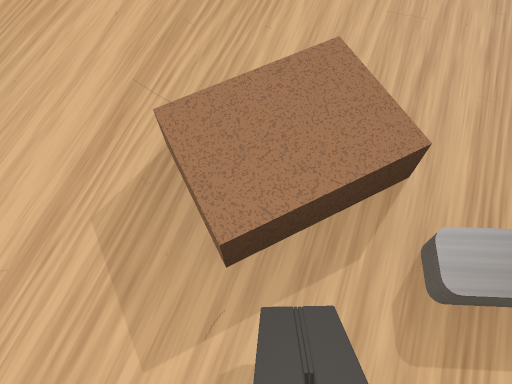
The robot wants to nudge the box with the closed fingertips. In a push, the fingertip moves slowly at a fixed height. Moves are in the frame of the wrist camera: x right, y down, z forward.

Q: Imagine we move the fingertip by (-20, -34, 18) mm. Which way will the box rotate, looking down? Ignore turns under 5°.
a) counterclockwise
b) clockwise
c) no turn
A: b

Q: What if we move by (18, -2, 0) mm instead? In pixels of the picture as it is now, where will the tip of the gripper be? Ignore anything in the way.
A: (361, 313)
